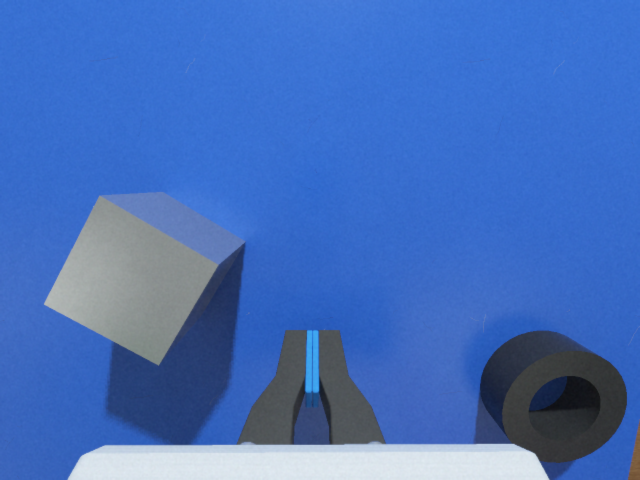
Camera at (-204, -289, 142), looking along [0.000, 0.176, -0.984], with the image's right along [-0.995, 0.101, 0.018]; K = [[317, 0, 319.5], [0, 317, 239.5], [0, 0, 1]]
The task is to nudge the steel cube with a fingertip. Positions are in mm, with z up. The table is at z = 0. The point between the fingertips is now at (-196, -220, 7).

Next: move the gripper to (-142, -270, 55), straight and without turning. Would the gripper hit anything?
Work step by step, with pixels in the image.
Path of the gripper's tip: (312, 338) to (101, 275)
Height above the table: 7 mm to 55 mm
After 43 mm, a finger hits the steel cube at (198, 304).
Answer: Yes
